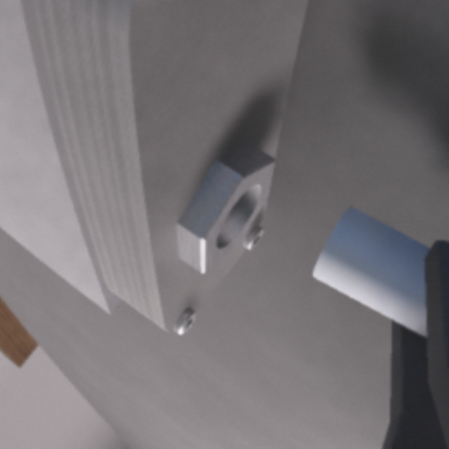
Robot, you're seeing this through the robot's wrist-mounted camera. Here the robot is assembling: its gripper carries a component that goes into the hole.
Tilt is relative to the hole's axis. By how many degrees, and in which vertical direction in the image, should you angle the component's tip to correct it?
4° up
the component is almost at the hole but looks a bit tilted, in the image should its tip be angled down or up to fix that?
its tip should be angled up.
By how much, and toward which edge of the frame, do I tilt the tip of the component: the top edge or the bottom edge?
4° toward the top edge
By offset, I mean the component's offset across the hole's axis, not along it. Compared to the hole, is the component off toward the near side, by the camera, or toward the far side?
Toward the near side, 6 mm.
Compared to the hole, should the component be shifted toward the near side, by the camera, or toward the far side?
Toward the far side, 6 mm.
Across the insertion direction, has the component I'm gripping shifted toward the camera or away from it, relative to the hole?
It has shifted toward the camera.
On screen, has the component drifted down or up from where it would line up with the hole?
Up
